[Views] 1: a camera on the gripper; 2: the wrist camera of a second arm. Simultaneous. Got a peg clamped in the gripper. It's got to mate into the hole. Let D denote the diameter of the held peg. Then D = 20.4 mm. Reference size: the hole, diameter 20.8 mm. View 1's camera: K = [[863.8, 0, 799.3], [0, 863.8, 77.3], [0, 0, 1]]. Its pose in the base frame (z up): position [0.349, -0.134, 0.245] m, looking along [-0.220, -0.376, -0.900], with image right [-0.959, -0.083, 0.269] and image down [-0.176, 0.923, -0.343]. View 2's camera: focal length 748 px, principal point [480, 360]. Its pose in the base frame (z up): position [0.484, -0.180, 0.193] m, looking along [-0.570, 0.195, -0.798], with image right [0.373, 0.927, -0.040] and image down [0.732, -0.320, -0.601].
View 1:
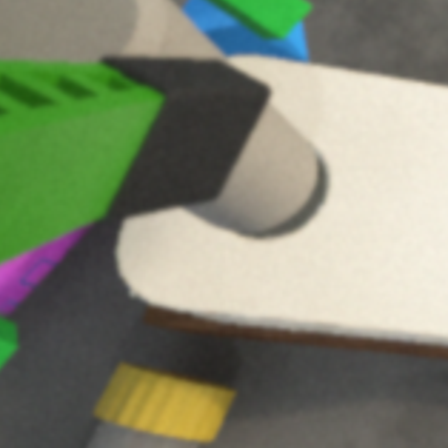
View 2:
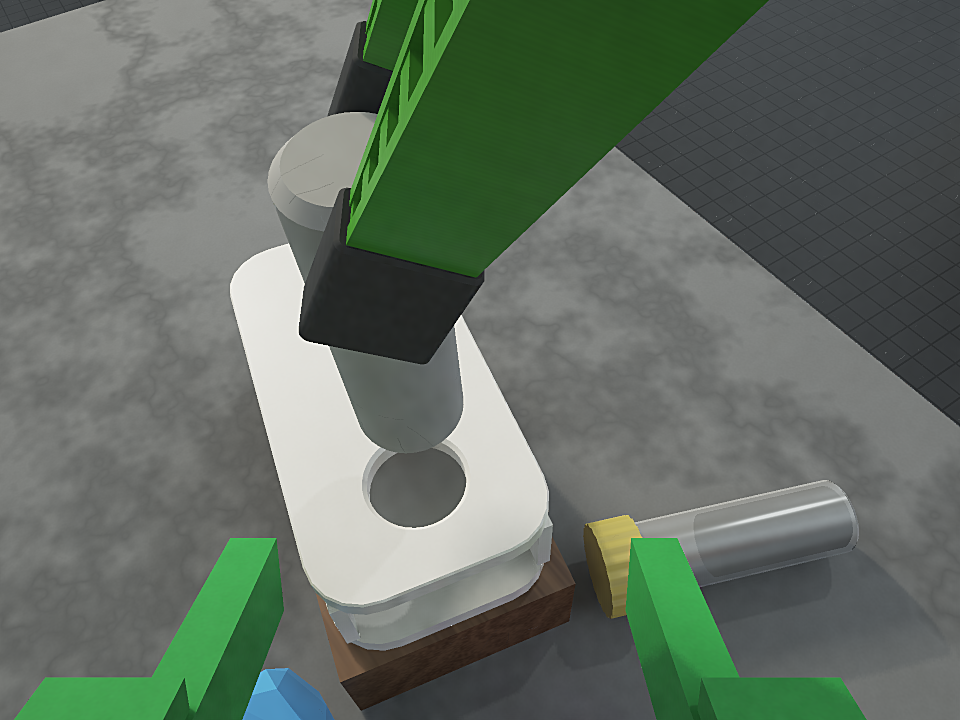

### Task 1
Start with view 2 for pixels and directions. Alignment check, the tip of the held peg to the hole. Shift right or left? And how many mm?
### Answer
Left, 2.0 mm
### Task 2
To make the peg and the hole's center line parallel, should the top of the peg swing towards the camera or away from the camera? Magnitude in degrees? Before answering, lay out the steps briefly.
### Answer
Tip at [411, 409]
50 mm back along its center line: [366, 231]
If it were straight, that would be at [370, 210]
The difference has a component of 19.3 px towards the camera
At about 4.97 px/mm, that's 19.3 / 4.97 = 3.9 mm
Its top leans asin(3.9 / 50) = 4° that way, so its tip points away from the camera
So: Away, 4°
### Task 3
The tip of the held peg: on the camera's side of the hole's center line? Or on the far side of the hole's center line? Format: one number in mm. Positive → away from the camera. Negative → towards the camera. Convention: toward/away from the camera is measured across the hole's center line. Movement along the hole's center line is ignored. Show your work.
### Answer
View 2: tip at [411, 409], hole at [416, 479]
View 1: tip at [258, 179], hole at [267, 186]
Let g be the gap along the axis, d the offset away from view 2's camera, and s the offset to the right in view 2
s ≈ 2.0 mm
In view 2 it looks 13.1 mm out along the axis: 0.48 g + 0.88 d - 0.01 s = 13.1
In view 1 it looks 1.9 mm out along the axis: 0.34 g - 0.87 d - 0.36 s = 1.9
Solving: g = 19.1 mm, d = 4.5 mm
So: 4.5
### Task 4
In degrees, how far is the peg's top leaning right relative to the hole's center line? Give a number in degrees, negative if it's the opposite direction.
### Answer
-1
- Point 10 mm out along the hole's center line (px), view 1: [252, 173]
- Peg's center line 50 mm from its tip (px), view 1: [114, 68]
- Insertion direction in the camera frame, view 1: [-0.27, 0.34, 0.90]
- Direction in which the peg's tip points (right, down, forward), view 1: [-0.20, 0.39, 0.90]
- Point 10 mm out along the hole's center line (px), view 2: [410, 455]
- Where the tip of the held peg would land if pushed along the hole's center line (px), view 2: [421, 458]
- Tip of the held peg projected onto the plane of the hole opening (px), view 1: [286, 201]
